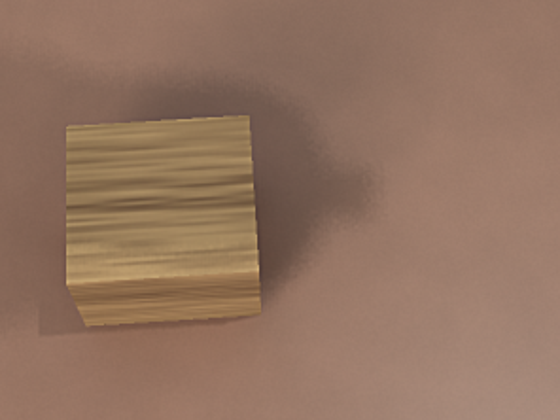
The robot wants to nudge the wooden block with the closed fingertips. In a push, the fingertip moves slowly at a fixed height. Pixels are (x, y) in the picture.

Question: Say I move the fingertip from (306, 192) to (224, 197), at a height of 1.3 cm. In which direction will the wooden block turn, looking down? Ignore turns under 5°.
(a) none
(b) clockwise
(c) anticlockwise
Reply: c

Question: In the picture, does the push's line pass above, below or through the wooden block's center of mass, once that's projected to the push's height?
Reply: Above it

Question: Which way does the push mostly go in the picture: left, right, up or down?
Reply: left
